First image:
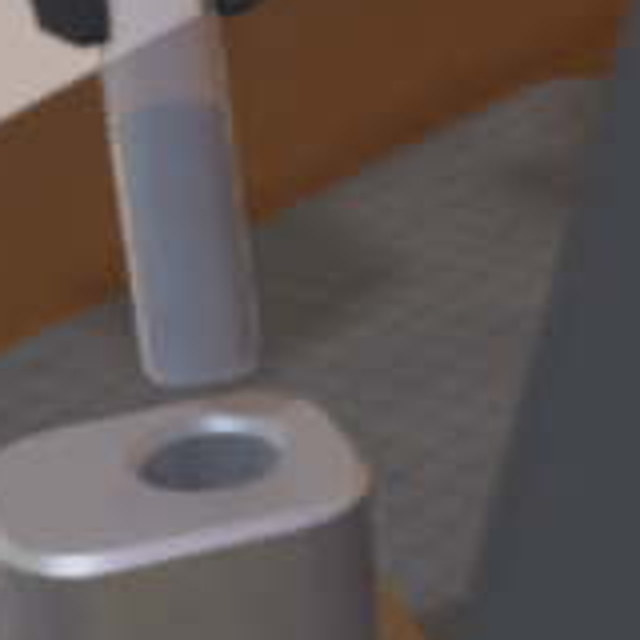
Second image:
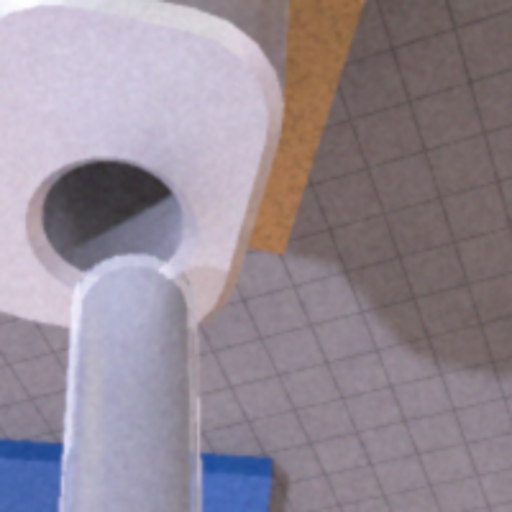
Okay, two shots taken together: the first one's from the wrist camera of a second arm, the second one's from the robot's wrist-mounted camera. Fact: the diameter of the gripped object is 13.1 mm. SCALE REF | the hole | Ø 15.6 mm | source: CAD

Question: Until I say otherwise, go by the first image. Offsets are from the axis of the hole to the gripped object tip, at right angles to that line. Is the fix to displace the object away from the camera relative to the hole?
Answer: No

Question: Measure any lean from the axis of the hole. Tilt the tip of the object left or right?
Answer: Left

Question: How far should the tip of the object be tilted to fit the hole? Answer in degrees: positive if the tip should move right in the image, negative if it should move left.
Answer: -2°

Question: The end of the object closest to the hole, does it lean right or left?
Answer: It leans right.

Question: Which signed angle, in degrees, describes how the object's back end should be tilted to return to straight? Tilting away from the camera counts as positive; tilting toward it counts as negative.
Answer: -4°
